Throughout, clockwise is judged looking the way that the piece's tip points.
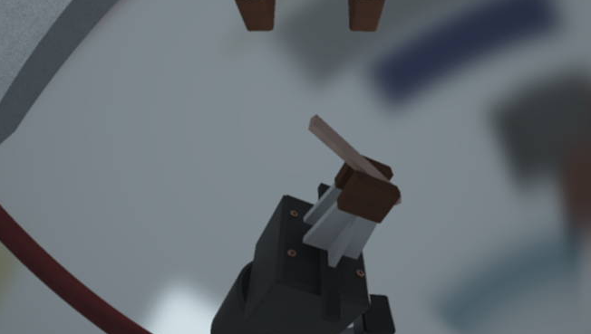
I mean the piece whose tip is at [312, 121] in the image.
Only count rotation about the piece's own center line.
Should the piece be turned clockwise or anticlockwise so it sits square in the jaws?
clockwise
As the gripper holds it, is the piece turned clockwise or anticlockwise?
anticlockwise
